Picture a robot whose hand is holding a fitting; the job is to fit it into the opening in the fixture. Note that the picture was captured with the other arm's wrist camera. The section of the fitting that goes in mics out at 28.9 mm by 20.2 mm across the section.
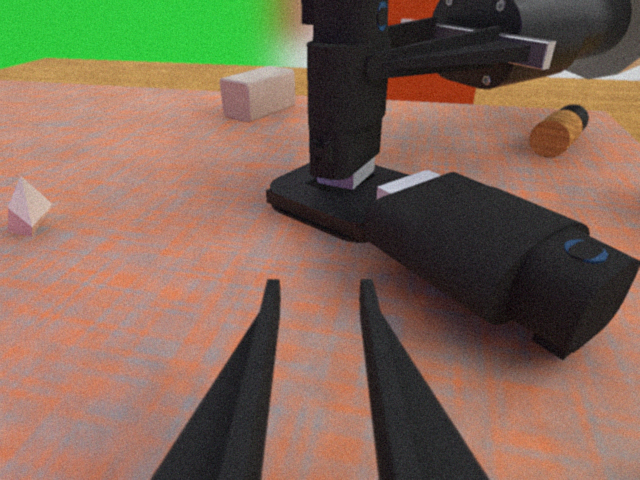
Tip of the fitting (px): (346, 177)
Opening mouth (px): (341, 179)
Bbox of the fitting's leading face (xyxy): [318, 166, 372, 189]
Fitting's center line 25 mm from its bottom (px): (347, 130)
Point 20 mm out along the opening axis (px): (341, 143)
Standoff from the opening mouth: 2 mm
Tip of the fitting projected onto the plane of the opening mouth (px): (346, 180)
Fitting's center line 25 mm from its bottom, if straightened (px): (347, 131)

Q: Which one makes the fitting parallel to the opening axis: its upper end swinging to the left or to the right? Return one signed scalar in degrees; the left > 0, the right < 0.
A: 0

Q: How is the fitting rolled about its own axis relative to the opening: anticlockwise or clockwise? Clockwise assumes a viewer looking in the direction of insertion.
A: Anticlockwise

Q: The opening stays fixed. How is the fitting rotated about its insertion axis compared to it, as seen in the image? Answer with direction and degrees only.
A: counterclockwise 13 degrees

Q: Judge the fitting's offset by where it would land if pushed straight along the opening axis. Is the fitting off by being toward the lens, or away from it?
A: Toward the lens, 2 mm.

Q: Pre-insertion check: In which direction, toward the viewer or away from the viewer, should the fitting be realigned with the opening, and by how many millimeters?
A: Away from the viewer, 2 mm

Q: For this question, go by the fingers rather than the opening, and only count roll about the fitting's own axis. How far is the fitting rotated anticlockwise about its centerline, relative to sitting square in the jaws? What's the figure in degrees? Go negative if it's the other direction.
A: 31

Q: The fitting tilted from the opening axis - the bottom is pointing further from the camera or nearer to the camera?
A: Nearer

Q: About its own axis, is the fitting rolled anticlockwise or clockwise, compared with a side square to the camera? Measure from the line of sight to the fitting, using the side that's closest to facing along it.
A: Clockwise
